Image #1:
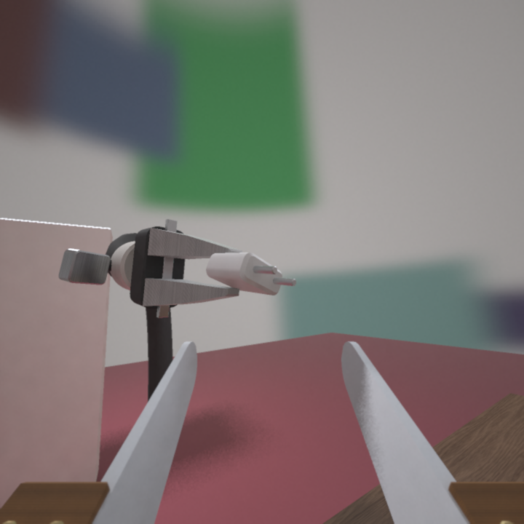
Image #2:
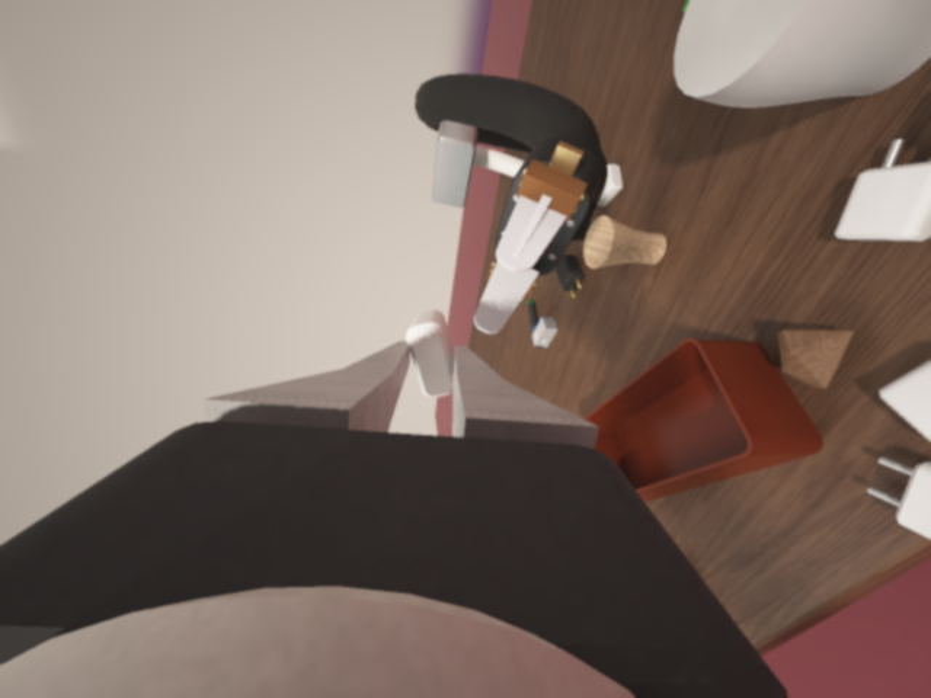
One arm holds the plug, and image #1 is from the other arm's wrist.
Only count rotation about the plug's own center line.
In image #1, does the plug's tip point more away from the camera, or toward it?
Toward
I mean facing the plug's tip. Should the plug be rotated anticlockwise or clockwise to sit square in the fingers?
Anticlockwise
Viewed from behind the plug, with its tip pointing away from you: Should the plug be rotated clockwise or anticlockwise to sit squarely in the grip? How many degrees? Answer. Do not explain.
18° clockwise
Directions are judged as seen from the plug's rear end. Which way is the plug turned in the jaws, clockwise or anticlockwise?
Anticlockwise
